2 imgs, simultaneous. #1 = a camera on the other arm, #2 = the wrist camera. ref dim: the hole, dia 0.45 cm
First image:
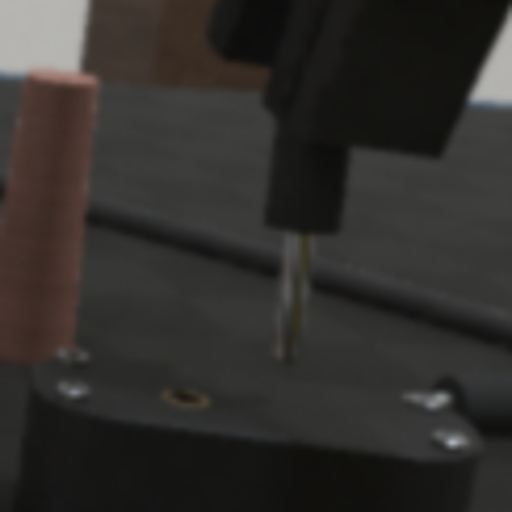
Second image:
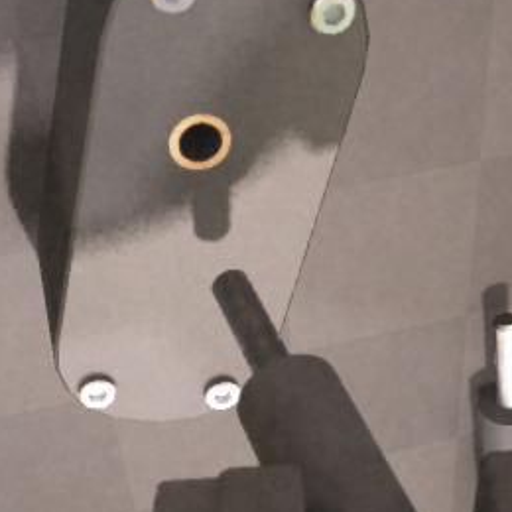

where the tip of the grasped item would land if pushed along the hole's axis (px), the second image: (217, 249)
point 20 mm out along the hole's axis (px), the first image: (209, 254)
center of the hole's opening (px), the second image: (200, 142)
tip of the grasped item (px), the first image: (285, 360)

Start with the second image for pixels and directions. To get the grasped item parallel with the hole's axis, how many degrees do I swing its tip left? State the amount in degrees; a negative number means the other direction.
-5
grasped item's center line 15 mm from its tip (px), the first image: (298, 250)
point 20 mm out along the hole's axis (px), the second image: (246, 264)
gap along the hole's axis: 5.6 mm
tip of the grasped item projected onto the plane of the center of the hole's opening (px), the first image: (277, 399)
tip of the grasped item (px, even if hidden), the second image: (228, 281)

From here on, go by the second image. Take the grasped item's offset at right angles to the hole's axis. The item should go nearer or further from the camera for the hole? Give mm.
Nearer, 13.2 mm.

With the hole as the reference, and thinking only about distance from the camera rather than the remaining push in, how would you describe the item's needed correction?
Closer to the camera
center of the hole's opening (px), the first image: (185, 398)
